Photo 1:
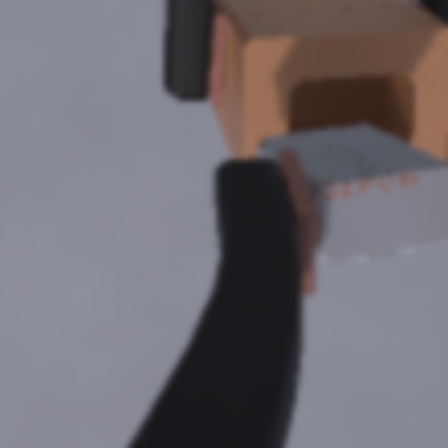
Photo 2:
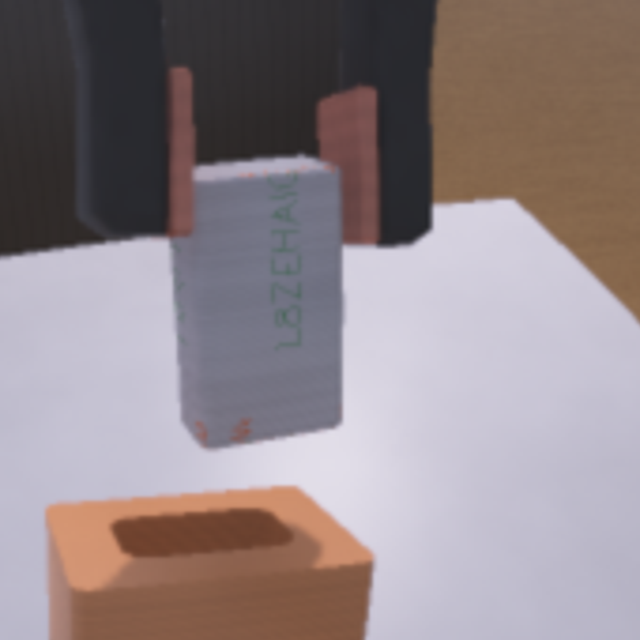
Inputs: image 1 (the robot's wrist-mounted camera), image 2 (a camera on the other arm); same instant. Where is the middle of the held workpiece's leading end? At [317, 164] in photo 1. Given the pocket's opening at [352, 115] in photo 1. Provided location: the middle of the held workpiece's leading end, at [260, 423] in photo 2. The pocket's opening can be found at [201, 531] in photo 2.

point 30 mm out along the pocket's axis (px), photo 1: [410, 185]
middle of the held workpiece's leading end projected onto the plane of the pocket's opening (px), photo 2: [257, 515]
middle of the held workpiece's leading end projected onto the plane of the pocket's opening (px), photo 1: [301, 138]
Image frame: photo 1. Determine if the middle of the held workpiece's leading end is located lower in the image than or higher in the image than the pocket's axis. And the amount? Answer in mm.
lower, 3.4 mm
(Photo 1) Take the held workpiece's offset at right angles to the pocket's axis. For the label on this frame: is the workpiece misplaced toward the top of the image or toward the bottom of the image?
Bottom
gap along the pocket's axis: 11.5 mm
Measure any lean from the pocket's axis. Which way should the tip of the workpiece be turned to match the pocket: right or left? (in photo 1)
Right
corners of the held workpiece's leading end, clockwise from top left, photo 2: [176, 419], [312, 396], [347, 428], [202, 453]
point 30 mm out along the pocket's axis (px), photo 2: [202, 268]
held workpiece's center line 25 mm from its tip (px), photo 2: [254, 211]
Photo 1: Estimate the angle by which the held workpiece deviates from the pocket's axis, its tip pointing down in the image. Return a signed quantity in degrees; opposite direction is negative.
+8
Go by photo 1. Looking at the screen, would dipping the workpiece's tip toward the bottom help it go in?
No
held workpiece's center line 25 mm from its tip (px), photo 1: [377, 204]
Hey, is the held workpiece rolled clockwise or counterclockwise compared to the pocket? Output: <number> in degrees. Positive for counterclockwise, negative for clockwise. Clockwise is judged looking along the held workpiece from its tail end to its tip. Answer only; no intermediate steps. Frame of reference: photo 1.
+2
